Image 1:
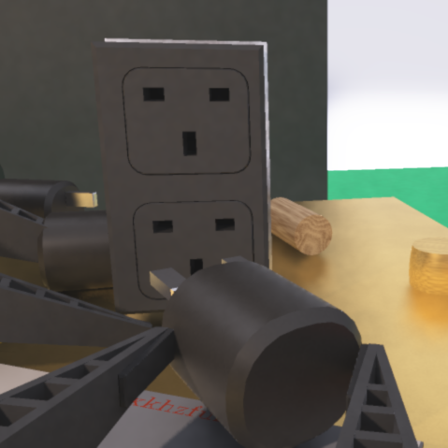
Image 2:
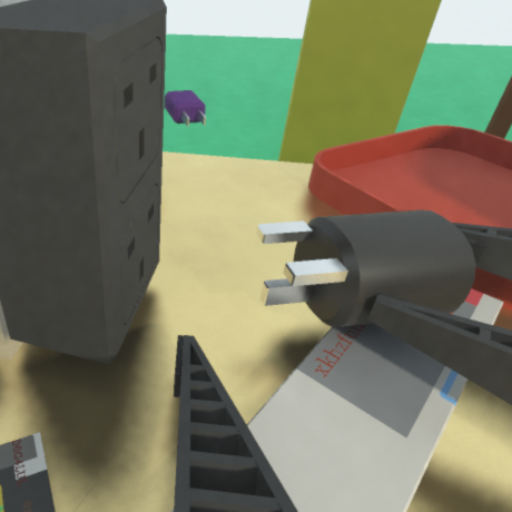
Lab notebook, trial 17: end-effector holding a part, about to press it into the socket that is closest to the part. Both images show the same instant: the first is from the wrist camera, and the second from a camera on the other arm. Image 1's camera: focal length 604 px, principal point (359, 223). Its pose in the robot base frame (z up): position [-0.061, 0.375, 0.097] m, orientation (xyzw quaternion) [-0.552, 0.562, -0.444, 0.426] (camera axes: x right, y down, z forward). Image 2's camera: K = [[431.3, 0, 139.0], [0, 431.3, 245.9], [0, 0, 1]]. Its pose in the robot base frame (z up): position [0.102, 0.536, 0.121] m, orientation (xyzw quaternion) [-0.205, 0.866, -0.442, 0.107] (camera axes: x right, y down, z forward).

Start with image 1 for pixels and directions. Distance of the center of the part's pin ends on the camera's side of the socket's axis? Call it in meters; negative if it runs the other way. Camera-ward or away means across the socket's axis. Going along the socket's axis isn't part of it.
-0.0020

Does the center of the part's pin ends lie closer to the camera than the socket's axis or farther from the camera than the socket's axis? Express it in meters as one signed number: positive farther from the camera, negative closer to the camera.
+0.0020

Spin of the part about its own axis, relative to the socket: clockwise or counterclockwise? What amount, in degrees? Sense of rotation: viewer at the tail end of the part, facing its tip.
1° clockwise

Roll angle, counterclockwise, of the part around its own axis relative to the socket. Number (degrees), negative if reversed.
-1

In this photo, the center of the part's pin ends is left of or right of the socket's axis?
right

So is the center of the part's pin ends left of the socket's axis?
no

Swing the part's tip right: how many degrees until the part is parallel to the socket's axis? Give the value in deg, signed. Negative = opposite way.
+26
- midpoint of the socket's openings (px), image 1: (195, 250)
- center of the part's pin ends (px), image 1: (197, 298)
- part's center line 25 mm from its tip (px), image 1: (234, 327)
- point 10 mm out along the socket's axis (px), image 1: (193, 258)
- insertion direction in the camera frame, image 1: [-0.19, -0.24, 0.95]
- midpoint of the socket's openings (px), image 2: (141, 252)
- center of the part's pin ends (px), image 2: (267, 276)
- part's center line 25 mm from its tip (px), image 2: (337, 270)
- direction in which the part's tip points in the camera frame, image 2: [-0.99, 0.07, -0.14]
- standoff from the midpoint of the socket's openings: 0.0424 m
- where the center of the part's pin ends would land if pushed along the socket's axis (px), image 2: (144, 253)
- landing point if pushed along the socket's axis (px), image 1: (205, 257)
